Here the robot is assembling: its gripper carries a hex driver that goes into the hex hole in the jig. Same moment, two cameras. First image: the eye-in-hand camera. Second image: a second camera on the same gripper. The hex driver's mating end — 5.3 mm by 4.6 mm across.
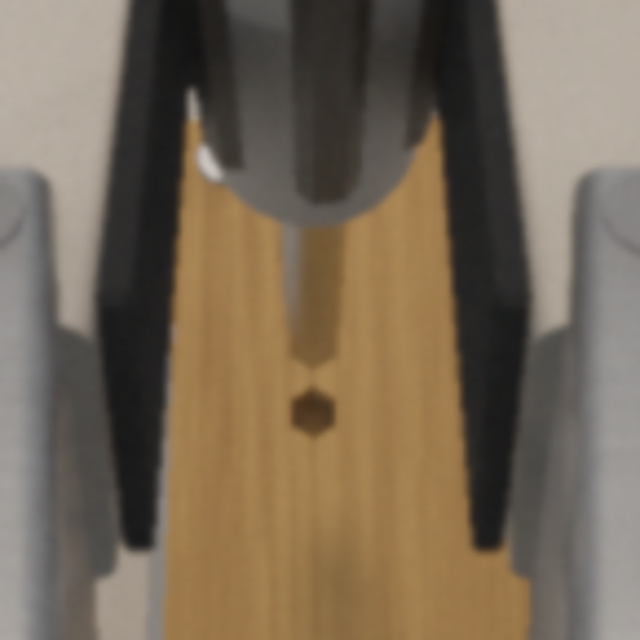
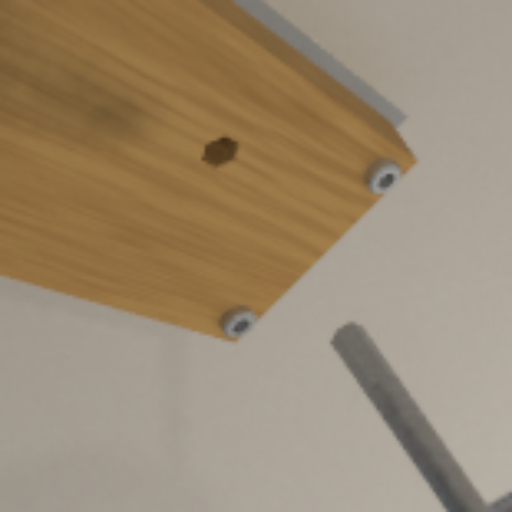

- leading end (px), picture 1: (313, 344)
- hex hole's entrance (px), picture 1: (313, 412)
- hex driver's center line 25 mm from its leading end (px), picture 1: (312, 274)
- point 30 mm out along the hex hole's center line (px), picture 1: (313, 350)
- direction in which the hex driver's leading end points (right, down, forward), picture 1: [0.00, 0.45, 0.89]
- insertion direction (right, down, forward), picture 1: [0.00, 0.45, 0.89]
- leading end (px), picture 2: (345, 333)
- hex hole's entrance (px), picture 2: (220, 153)
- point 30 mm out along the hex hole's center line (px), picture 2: (334, 315)
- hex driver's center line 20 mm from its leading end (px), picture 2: (421, 443)
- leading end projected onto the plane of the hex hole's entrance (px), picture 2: (220, 152)
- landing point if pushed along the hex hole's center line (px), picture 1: (313, 414)
